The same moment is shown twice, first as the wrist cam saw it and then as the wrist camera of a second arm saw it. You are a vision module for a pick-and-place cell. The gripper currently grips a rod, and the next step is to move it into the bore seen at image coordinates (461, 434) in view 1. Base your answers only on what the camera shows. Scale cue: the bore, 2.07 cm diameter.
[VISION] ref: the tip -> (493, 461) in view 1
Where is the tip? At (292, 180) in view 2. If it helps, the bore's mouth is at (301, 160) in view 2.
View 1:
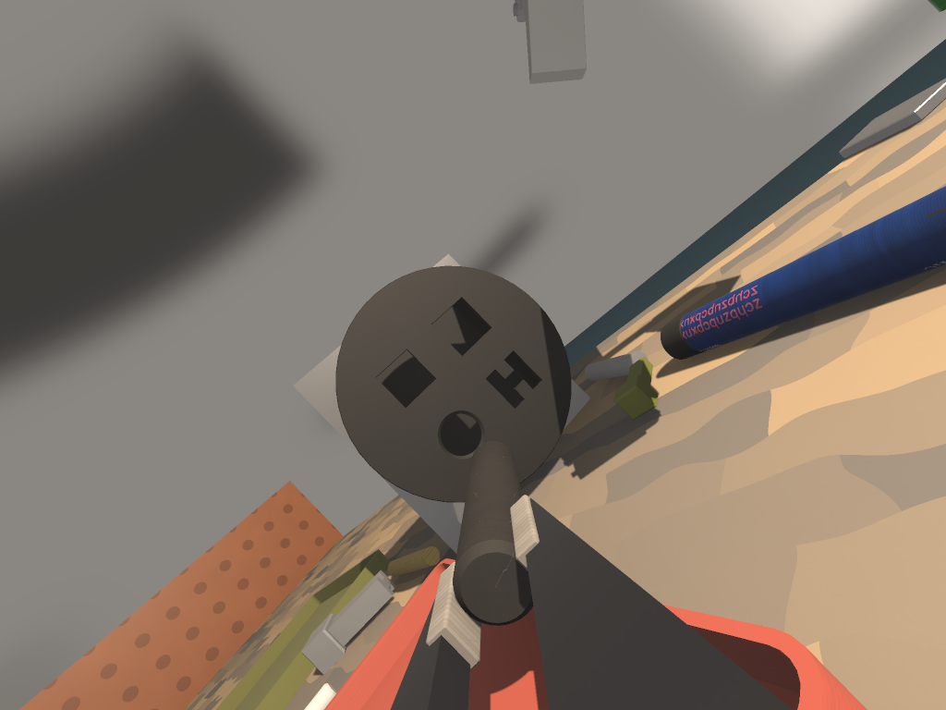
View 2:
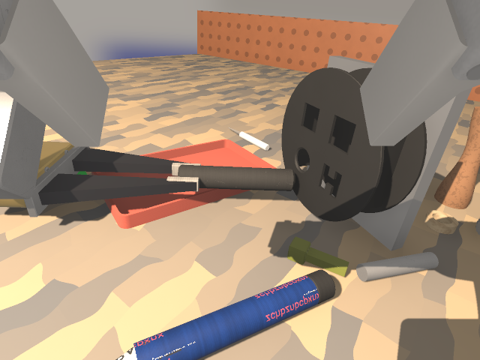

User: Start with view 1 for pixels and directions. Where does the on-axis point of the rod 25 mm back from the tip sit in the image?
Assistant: (493, 478)
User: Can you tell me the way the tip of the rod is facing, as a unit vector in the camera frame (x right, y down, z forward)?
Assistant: [0.04, -0.03, 1.00]
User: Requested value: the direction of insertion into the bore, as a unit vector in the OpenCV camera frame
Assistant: [-0.20, 0.22, 0.95]
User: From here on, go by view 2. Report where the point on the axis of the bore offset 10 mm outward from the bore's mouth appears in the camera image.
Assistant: (292, 161)
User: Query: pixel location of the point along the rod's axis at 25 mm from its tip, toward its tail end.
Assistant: (265, 179)
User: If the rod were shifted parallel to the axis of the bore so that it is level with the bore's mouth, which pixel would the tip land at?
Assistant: (298, 179)
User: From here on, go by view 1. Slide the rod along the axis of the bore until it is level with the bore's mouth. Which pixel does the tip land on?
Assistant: (489, 460)
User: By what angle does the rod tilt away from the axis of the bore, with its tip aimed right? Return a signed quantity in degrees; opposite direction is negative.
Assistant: 14
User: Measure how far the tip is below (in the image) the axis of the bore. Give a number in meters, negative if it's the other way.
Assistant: 0.0127
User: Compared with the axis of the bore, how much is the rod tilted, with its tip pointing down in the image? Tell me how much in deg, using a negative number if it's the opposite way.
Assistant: -14
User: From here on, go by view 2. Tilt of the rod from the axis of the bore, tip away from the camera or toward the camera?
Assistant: toward
